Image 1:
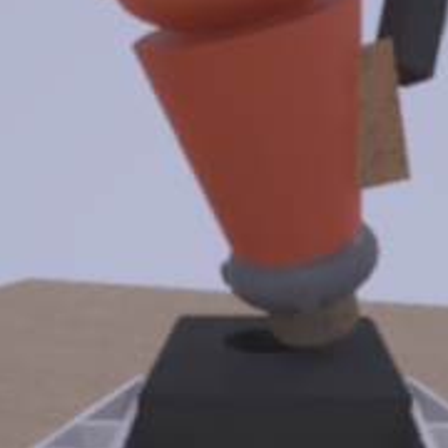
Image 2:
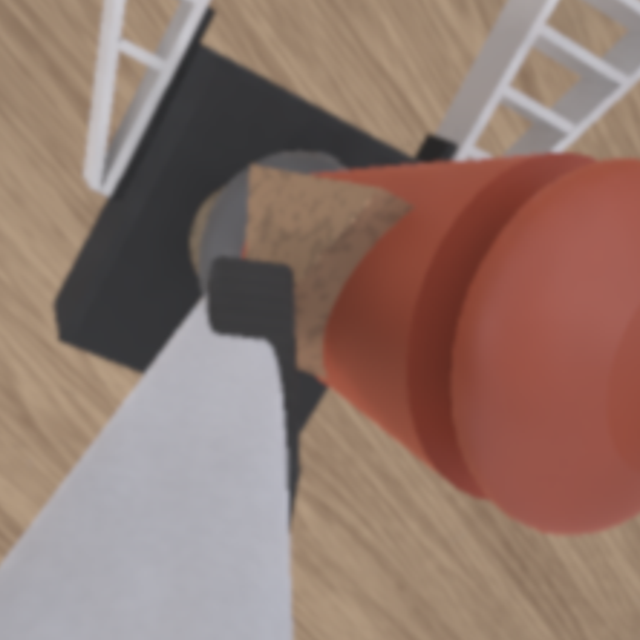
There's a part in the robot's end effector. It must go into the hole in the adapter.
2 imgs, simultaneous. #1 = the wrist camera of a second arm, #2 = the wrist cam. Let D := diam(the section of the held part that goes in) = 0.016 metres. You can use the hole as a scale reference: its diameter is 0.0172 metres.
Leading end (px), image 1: [316, 322]
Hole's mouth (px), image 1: [268, 340]
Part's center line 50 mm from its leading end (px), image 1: [249, 33]
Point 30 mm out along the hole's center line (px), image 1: [269, 178]
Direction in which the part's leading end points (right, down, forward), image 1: [0.22, 0.84, 0.50]
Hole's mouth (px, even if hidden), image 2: [260, 283]
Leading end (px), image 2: [237, 238]
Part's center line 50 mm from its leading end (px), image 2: [521, 324]
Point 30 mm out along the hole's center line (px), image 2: [324, 376]
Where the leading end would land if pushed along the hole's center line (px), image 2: [229, 226]
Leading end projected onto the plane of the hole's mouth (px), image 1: [315, 349]
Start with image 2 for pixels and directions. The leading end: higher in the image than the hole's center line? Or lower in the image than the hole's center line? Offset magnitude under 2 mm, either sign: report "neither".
Higher
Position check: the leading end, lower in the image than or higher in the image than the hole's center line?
Higher
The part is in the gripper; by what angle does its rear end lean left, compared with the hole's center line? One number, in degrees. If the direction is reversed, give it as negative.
-19
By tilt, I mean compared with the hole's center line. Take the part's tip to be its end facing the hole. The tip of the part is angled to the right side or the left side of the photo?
It is angled to the left side.
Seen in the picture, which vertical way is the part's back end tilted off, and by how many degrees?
Up, 7°
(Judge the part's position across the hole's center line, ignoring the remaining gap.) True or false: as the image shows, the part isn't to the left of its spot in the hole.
False
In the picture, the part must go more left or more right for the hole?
More right
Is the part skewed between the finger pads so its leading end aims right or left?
Left
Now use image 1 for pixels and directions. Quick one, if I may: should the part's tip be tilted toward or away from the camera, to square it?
Toward
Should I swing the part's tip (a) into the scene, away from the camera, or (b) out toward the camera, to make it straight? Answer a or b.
b
